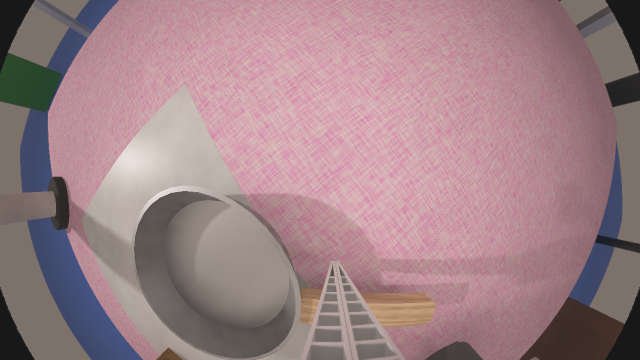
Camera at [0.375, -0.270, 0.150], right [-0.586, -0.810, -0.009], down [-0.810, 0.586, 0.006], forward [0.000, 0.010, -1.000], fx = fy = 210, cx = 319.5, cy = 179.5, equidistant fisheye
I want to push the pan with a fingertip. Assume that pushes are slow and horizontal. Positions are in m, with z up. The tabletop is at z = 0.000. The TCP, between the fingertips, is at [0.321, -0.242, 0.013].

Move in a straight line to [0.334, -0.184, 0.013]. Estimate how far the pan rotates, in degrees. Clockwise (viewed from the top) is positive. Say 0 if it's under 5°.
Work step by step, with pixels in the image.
The push goes from [334, 266] to [260, 291].
In the image, it goes mostly left.
The center of mass is at [222, 278].
The push's line passes below the center of mass.
Pushing left, below the center of mass, turns it clockwise.
Answer: 9
